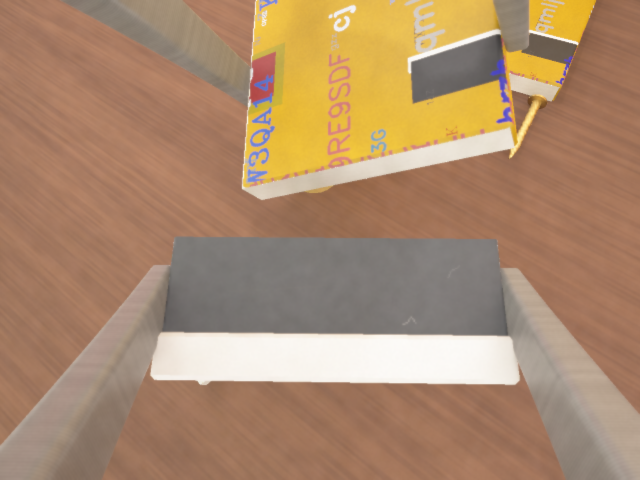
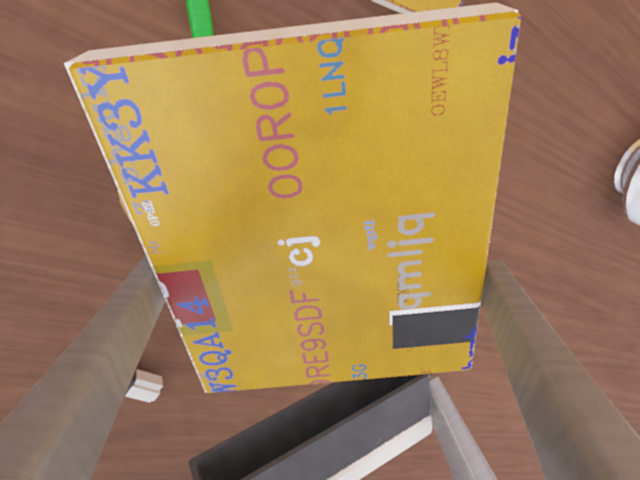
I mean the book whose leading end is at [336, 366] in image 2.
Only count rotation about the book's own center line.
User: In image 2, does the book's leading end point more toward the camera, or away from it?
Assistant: Away
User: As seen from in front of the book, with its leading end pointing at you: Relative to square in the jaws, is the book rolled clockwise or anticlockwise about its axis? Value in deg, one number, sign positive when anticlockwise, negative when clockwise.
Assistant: -2
